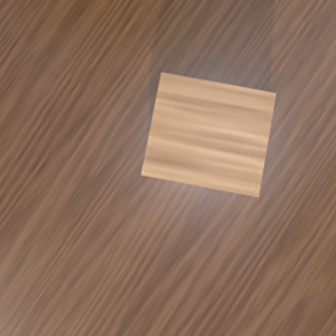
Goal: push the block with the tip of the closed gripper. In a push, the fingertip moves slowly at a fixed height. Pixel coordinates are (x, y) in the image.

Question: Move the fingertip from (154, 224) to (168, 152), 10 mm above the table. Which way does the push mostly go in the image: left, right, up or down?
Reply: up

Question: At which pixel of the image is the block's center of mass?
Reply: (209, 134)

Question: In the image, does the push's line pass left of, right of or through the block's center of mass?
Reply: Left of it

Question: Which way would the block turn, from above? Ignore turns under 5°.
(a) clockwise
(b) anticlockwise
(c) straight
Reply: a
